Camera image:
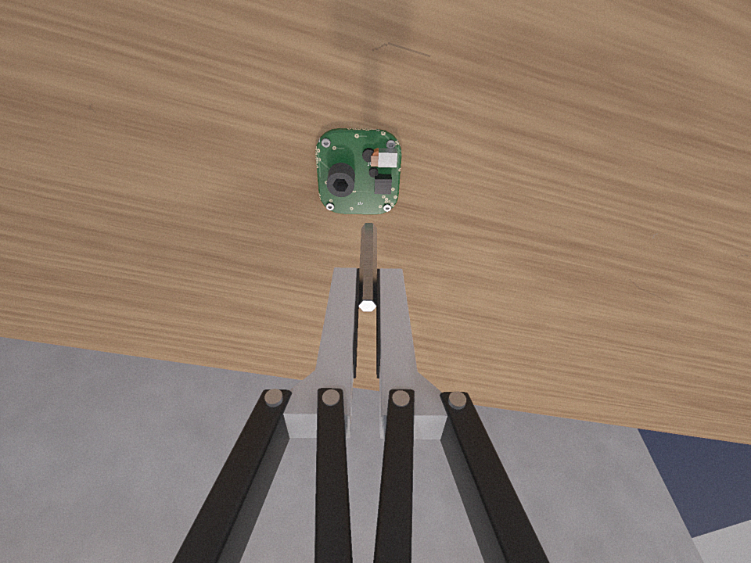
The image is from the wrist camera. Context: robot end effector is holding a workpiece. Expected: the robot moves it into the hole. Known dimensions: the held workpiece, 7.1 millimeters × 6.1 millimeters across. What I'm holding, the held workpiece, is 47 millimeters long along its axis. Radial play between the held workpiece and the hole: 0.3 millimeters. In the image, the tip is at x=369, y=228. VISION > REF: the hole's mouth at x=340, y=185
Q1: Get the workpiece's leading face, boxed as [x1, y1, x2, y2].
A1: [362, 223, 375, 232]
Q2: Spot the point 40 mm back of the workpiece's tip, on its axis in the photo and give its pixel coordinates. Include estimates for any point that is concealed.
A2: x=367, y=292
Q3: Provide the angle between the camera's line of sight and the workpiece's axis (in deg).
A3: 36°
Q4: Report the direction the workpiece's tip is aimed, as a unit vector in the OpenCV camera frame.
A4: [0.00, -0.70, 0.72]
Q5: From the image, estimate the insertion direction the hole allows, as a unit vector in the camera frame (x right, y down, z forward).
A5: [0.00, -0.70, 0.72]
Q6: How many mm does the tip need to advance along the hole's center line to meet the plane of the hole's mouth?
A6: 21 mm
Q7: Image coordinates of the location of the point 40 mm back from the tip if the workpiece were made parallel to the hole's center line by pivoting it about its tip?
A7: x=368, y=292
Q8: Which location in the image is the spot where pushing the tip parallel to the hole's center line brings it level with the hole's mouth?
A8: x=369, y=202
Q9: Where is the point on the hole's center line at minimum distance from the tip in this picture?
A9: x=337, y=210
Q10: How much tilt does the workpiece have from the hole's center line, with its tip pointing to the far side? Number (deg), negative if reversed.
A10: 0
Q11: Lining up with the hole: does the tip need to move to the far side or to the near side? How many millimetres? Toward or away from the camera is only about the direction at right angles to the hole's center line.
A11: Near side, 8 mm
